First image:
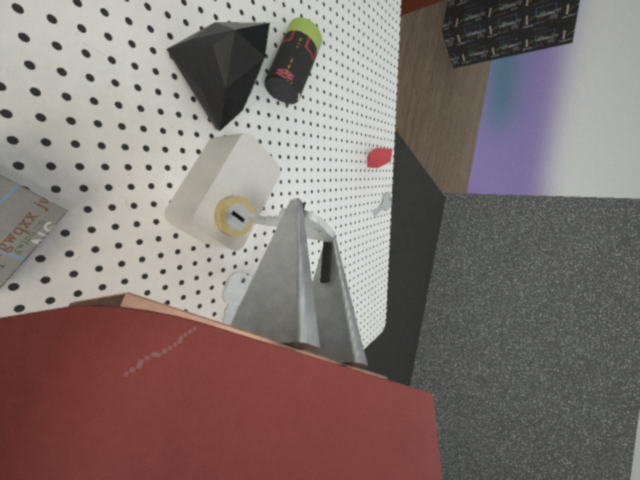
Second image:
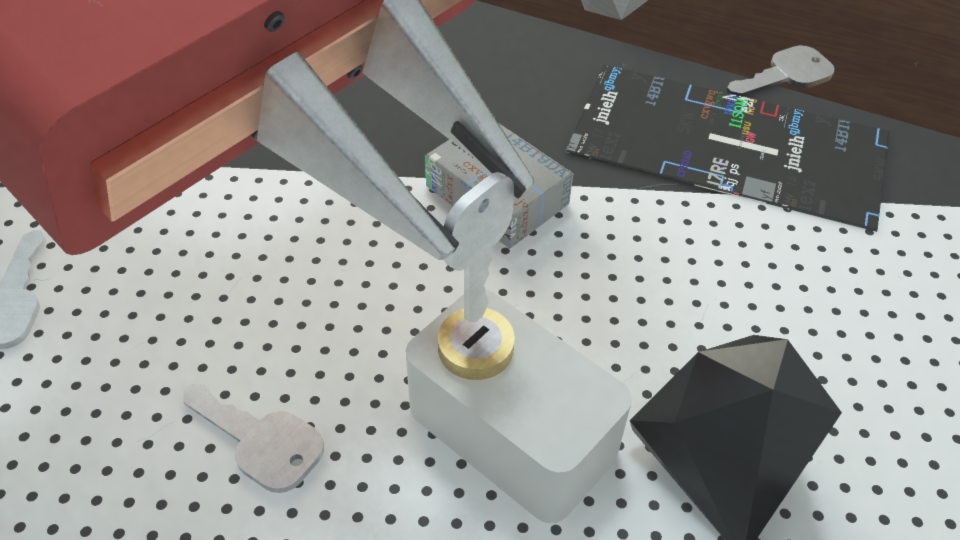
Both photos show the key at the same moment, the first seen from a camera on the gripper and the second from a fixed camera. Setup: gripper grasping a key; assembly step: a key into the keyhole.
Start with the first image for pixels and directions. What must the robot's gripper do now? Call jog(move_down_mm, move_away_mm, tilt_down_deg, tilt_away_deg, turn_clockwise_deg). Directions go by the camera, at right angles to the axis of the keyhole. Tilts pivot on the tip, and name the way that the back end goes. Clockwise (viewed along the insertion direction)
jog(0.2, -0.1, 0, 0, 0)
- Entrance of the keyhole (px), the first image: [238, 216]
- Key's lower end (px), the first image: [249, 217]
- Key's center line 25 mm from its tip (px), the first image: [284, 222]
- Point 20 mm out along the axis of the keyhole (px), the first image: [263, 219]
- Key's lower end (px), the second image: [477, 317]
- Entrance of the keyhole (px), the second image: [476, 337]
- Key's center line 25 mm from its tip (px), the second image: [478, 258]
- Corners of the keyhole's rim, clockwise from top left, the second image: [461, 344], [483, 325], [490, 329], [468, 349]
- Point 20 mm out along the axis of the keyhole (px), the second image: [477, 293]
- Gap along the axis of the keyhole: 10 mm
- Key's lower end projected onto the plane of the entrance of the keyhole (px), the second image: [476, 337]
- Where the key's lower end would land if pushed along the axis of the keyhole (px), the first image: [238, 216]
